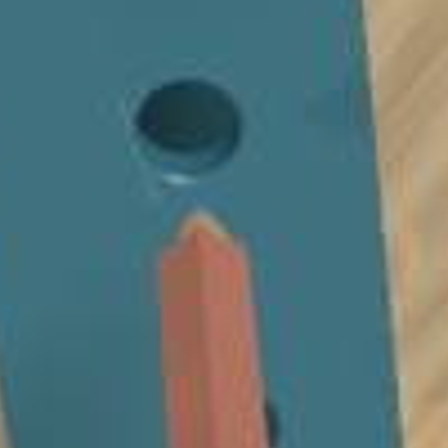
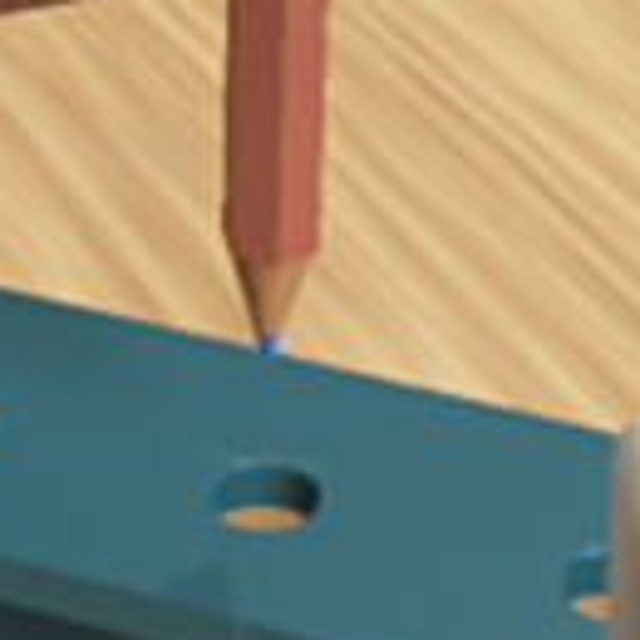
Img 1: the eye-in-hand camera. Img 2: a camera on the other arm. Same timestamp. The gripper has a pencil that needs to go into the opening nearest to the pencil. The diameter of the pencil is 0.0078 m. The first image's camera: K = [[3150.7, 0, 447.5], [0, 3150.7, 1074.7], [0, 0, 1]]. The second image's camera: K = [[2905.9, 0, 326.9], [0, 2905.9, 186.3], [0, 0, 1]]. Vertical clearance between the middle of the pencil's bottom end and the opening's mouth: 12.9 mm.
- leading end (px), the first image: (199, 209)
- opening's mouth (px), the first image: (188, 131)
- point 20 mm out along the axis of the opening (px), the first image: (205, 257)
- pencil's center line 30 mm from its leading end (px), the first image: (217, 422)
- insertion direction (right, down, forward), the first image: [-0.12, -0.69, 0.71]
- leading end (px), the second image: (267, 354)
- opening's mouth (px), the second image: (263, 494)
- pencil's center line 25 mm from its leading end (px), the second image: (275, 54)
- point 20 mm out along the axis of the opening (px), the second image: (268, 273)
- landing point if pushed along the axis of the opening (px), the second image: (264, 494)
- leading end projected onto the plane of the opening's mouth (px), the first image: (188, 130)

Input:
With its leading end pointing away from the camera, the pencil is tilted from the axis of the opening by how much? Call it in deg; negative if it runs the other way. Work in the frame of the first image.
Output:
0
